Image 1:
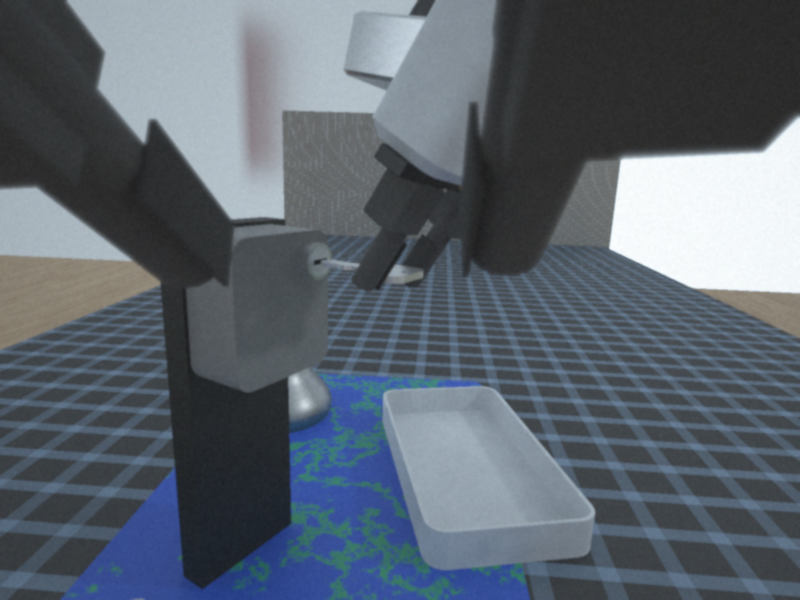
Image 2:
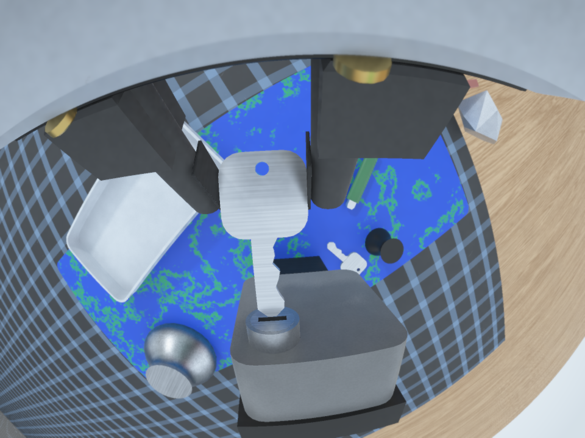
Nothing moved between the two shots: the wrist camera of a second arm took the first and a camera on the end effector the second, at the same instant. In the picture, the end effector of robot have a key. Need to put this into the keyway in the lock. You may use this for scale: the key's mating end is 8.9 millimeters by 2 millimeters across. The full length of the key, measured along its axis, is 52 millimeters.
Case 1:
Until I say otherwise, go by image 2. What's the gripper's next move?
It's lined up and straight, so guide it straight in.
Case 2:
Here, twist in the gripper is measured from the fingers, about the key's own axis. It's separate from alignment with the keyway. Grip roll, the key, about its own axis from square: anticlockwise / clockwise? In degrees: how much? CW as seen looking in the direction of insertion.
Anticlockwise, 7°
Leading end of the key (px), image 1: (322, 262)
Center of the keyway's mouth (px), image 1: (320, 261)
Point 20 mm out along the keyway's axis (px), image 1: (352, 266)
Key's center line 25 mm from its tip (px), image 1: (363, 269)
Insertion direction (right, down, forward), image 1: [-0.84, -0.16, 0.52]
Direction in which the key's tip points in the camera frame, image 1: [-0.84, -0.16, 0.52]
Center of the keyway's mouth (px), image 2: (272, 318)
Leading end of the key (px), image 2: (272, 314)
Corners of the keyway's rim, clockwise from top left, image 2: (258, 317), (286, 315), (286, 320), (258, 321)
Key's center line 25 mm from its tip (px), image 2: (266, 243)
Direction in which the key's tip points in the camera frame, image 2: [0.04, 0.98, 0.19]
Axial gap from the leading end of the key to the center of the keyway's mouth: 1.5 mm
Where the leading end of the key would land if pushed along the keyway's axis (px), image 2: (272, 318)
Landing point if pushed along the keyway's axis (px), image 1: (320, 262)
